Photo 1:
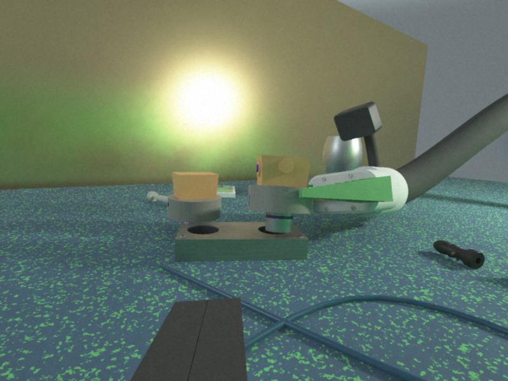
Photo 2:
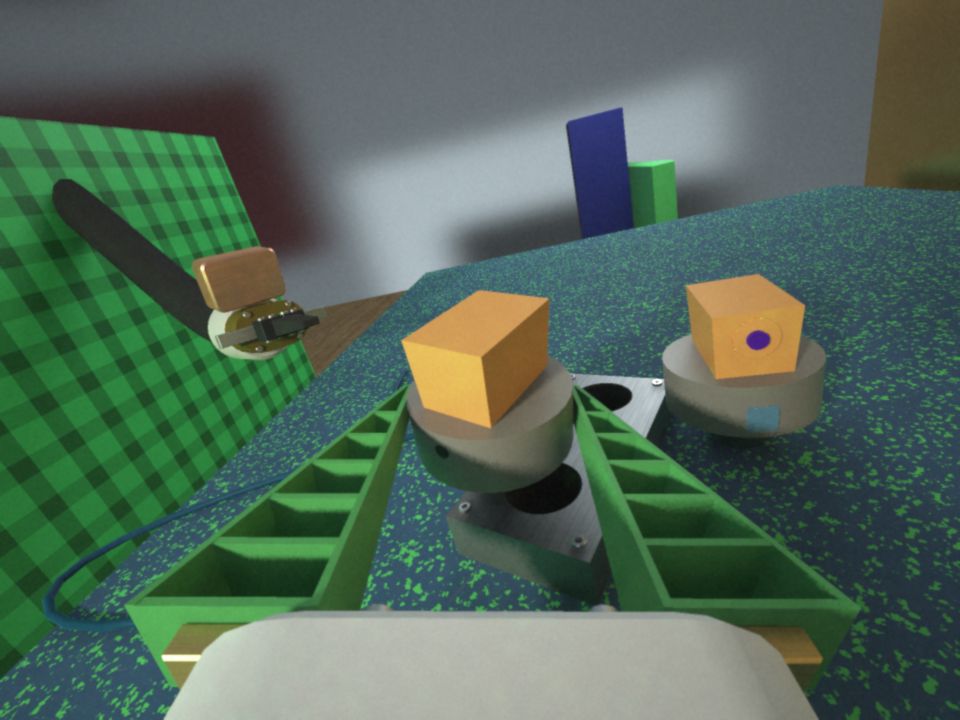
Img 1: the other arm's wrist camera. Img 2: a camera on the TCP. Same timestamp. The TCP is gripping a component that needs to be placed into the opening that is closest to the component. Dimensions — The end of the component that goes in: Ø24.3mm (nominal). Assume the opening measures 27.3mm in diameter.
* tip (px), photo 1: [278, 230]
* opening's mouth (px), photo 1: [273, 229]
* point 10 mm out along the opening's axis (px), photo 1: [273, 219]
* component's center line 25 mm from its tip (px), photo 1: [280, 203]
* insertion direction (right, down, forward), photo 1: [-0.05, 0.99, 0.13]
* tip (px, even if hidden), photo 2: [499, 469]
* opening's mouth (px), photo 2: [543, 485]
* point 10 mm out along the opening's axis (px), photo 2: [538, 464]
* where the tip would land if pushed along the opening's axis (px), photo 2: [501, 478]
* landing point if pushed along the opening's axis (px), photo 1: [278, 235]

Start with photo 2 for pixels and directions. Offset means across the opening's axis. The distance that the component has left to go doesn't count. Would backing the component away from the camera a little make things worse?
Yes

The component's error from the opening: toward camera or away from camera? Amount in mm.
Away from camera, 10.1 mm.

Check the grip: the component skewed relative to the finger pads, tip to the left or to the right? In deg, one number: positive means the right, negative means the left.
6

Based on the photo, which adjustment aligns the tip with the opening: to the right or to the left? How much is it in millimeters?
14.8 mm right

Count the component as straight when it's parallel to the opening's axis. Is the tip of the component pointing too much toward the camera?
No

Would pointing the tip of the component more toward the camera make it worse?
No
